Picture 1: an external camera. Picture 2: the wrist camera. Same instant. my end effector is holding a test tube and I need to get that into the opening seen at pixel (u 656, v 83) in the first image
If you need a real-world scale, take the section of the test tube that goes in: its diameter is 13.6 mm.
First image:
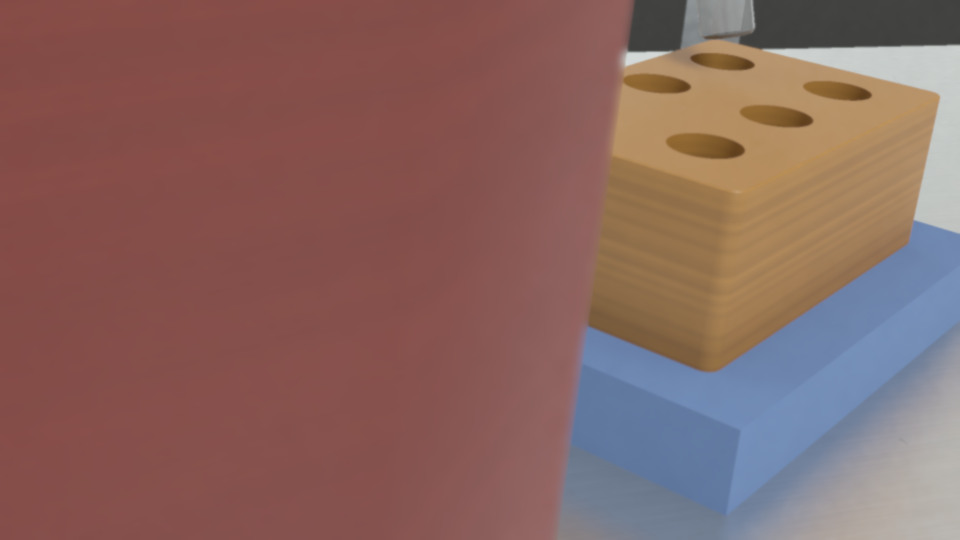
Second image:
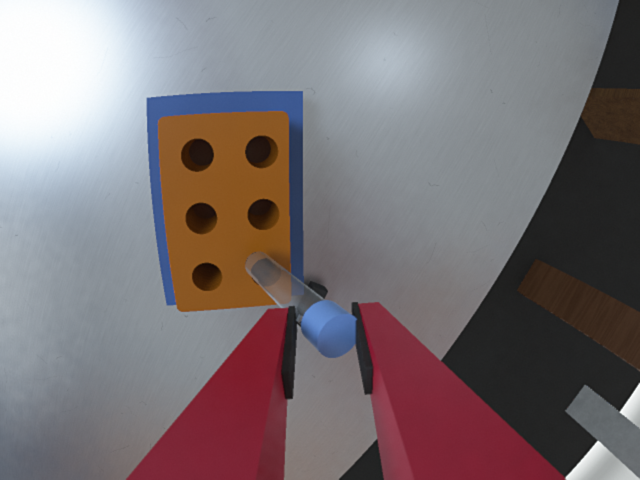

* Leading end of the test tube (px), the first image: (727, 34)
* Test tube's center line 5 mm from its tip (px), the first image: (725, 15)
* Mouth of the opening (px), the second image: (263, 214)
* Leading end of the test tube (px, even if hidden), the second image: (257, 263)
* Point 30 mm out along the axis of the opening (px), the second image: (269, 229)
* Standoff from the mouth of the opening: 10 mm
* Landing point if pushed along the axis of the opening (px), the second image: (255, 257)
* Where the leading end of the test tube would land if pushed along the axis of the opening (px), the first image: (722, 71)
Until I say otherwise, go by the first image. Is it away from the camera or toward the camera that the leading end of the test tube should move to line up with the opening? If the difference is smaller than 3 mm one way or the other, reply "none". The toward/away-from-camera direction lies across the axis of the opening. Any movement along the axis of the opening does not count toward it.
Toward
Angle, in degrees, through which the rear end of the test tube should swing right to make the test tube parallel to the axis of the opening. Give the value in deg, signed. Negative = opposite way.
13.6
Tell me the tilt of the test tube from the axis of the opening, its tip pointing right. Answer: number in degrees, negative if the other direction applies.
13.6
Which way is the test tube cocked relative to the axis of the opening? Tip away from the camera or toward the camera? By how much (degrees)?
Toward, 5.9°
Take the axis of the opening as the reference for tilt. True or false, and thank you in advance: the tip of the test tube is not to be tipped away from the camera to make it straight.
False
